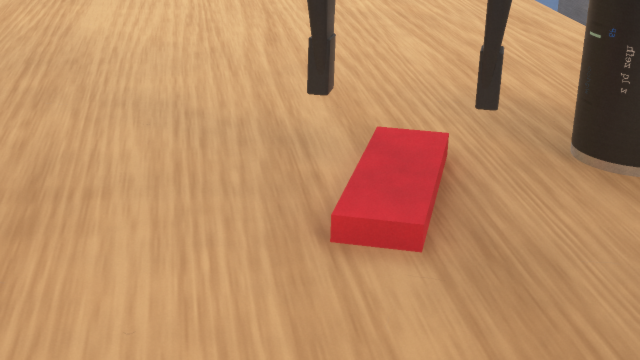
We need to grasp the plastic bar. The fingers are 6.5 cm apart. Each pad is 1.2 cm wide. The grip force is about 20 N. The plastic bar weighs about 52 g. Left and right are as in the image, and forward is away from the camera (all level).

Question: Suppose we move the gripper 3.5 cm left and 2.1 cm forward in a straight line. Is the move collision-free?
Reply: Yes
